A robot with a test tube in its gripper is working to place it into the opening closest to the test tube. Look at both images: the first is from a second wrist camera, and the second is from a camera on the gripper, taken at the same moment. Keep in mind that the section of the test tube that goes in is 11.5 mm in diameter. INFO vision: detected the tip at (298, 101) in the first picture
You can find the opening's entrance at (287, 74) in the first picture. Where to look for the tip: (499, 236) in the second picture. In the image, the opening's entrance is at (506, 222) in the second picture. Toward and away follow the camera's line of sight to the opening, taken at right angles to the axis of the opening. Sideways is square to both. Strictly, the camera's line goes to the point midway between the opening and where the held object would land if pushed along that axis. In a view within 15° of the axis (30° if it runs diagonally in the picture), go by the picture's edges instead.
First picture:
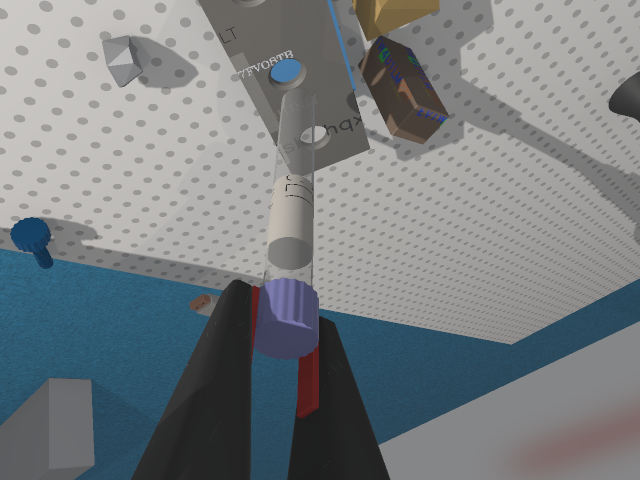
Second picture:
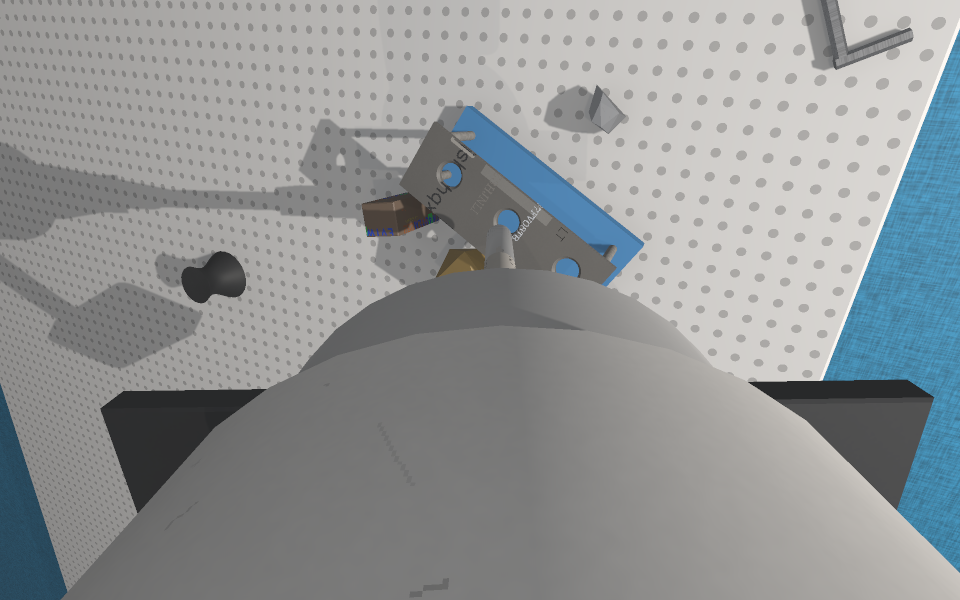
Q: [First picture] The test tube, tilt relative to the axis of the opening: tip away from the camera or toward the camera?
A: Away
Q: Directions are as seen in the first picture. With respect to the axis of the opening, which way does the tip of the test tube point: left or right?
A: Right
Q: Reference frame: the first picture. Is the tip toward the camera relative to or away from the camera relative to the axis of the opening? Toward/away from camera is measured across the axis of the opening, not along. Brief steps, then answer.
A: The first picture: tip at (298, 101), opening at (287, 74)
The second picture: tip at (499, 236), opening at (506, 222)
Let g be the gap along the axis, d the offset away from the first picture's camera, and s the offset to the right in the first picture
s ≈ 0.4 mm
In the first picture it looks 9.8 mm out along the axis: 0.66 g + 0.75 d = 9.8
In the second picture it looks 3.9 mm across the axis (down is positive): -0.93 d + 0.37 s = 3.9
Solving: g = 19.4 mm, d = -4.0 mm
Final answer: Toward
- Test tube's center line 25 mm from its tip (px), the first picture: (296, 142)
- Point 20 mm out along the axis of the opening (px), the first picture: (300, 111)
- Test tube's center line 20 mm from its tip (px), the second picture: (499, 247)
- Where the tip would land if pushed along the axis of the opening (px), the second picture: (512, 228)
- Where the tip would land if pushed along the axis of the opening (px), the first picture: (285, 66)
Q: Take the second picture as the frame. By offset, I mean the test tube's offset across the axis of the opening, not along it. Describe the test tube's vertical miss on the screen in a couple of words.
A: Too far down
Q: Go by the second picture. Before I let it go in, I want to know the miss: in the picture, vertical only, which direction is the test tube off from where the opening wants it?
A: Down
